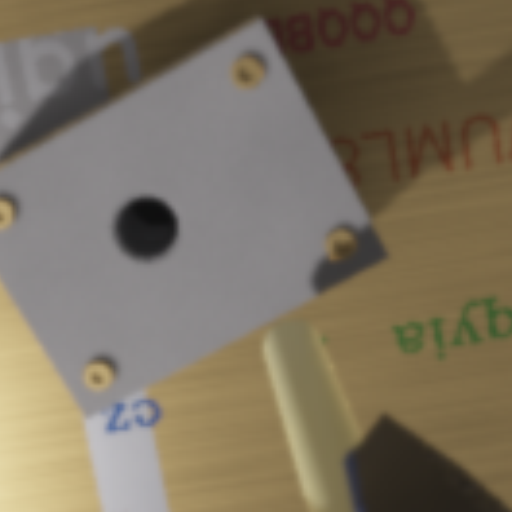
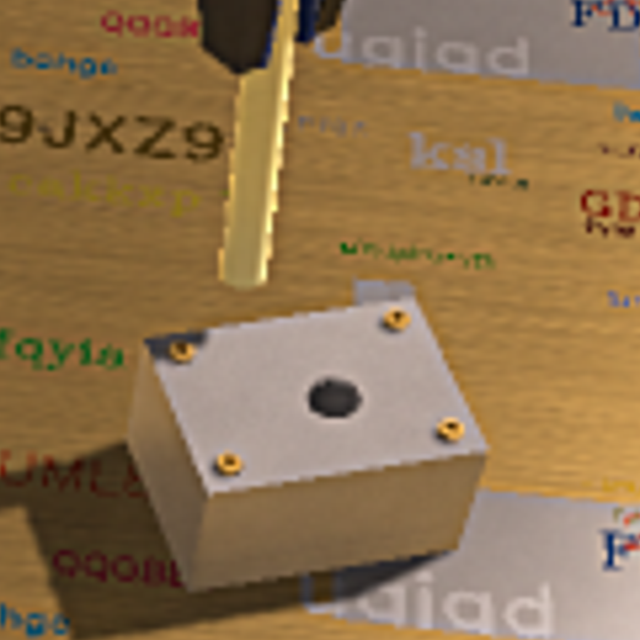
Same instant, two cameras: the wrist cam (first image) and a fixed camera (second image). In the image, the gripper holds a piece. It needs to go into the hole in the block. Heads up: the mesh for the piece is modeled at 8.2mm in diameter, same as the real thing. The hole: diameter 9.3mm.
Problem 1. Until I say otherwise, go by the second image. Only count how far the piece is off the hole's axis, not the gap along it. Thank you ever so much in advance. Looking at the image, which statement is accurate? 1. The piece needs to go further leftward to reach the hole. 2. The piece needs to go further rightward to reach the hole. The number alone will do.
2
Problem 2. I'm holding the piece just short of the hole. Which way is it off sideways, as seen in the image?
Left.
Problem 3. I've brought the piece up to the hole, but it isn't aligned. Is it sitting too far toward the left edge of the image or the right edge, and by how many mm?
The left edge, 21 mm
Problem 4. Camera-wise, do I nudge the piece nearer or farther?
nearer
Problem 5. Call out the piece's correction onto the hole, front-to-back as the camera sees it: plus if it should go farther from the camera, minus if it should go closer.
-16 mm
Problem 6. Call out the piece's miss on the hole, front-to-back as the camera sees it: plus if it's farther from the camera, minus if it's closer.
+16 mm
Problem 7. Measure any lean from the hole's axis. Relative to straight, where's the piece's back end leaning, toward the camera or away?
It's leaning away from the camera.
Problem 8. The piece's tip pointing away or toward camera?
toward
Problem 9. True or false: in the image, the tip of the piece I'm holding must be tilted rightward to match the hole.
False
